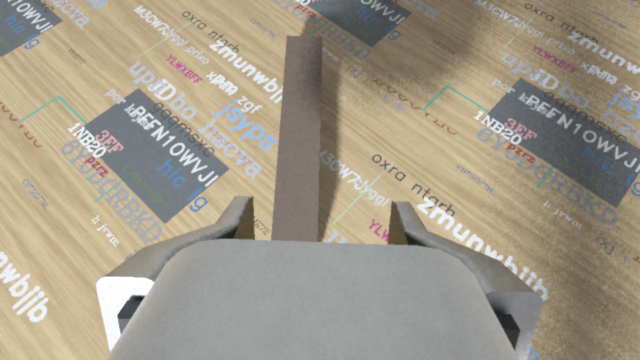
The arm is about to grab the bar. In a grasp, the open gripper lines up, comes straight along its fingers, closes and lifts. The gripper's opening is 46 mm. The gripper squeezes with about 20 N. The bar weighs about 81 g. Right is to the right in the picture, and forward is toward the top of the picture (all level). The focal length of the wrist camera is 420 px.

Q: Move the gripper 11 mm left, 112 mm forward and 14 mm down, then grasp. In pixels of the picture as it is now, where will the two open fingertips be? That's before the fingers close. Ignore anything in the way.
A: [251, 22] and [344, 25]

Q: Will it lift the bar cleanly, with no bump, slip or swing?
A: No.

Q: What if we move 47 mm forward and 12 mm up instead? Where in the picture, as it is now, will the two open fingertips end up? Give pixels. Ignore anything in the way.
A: [259, 92] and [384, 96]

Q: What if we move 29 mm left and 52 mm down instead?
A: [204, 265] and [306, 269]

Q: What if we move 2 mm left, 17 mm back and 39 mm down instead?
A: [259, 298] and [372, 302]

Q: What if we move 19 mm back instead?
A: [250, 278] and [393, 283]

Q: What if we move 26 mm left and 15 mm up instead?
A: [164, 204] and [313, 209]

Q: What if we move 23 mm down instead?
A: [262, 244] and [379, 248]

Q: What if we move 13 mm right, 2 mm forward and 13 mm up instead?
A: [291, 201] and [436, 206]
